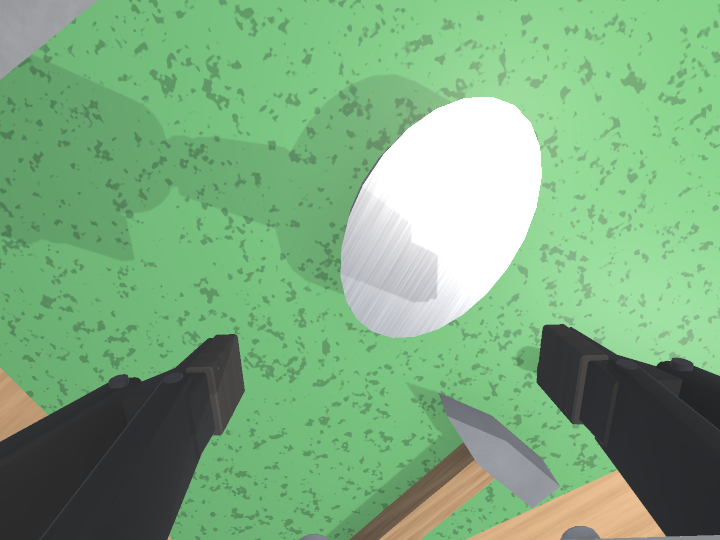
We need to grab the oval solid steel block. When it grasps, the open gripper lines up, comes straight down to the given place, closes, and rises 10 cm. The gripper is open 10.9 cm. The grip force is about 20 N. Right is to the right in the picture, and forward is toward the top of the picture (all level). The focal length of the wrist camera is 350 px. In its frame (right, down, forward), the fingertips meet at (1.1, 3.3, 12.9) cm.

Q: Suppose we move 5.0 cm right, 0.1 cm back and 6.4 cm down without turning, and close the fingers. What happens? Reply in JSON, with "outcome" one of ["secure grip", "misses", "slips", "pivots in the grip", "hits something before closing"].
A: {"outcome": "hits something before closing"}

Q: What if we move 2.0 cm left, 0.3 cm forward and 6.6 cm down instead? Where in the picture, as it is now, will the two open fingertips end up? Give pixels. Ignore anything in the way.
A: (243, 296) and (443, 290)

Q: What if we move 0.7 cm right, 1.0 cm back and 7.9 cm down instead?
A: (297, 308) and (481, 303)

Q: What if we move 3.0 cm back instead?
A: (248, 432) and (528, 424)

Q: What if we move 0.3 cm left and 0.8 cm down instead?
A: (240, 352) and (520, 344)

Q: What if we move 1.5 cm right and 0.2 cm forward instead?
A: (283, 359) and (581, 350)

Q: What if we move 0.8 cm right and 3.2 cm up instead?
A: (234, 422) and (624, 410)

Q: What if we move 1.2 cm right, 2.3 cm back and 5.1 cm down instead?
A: (298, 352) and (506, 345)

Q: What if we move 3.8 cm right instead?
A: (345, 363) and (641, 354)
